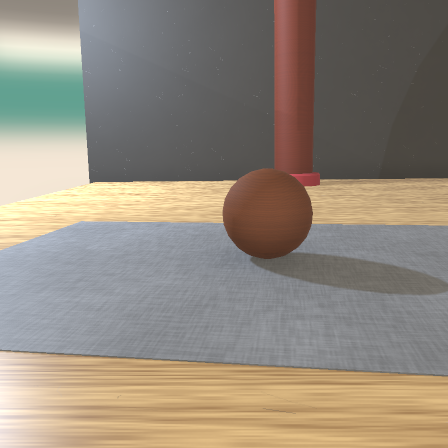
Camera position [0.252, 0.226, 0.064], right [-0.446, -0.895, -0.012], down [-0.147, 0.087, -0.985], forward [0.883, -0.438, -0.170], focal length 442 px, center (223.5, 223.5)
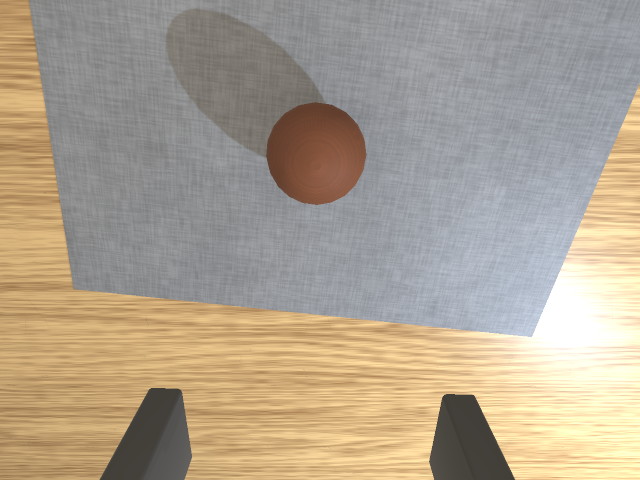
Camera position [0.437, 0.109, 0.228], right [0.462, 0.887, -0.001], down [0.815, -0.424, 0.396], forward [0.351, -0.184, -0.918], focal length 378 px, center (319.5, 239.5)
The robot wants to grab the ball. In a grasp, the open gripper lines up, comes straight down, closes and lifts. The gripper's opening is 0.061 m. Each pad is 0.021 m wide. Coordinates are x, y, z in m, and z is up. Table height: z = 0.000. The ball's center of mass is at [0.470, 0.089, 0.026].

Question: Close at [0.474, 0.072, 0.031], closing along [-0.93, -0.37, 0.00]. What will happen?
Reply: It's held firmly, and lifts cleanly.
